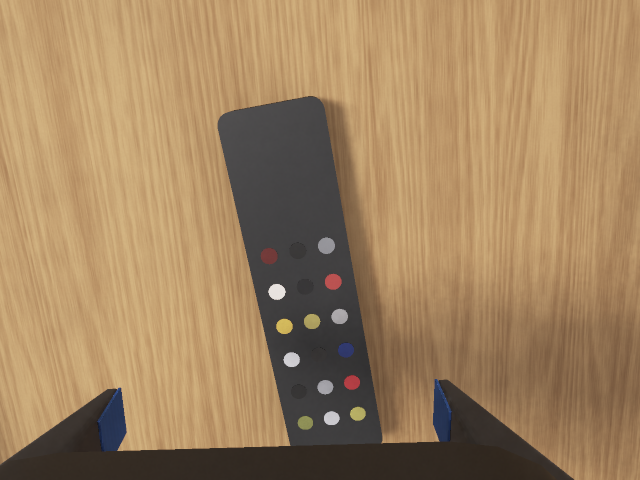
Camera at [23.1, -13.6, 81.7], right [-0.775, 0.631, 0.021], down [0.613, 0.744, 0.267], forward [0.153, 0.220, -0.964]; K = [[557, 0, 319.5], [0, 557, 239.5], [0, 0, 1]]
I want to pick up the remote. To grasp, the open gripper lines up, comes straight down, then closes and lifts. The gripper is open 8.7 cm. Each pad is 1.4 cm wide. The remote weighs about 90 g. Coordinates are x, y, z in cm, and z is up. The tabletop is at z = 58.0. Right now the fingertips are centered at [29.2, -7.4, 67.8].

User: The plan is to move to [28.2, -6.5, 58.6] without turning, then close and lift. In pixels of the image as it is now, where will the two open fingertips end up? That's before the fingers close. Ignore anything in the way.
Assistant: [219, 294] and [416, 289]

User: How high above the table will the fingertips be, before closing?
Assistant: 0.6 cm

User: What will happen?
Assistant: It's held firmly, and lifts cleanly.

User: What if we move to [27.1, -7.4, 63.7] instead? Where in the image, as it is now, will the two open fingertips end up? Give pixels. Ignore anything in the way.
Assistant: [205, 309] and [456, 302]

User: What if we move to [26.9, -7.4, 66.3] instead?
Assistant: [196, 337] and [483, 329]

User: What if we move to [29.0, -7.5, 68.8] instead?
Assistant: [113, 423] and [443, 414]

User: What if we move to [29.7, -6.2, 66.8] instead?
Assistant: [152, 427] and [437, 419]

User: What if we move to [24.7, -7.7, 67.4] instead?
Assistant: [238, 300] and [553, 292]

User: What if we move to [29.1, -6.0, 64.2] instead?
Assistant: [187, 377] and [435, 371]

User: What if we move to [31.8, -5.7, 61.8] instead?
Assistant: [155, 390] and [373, 384]
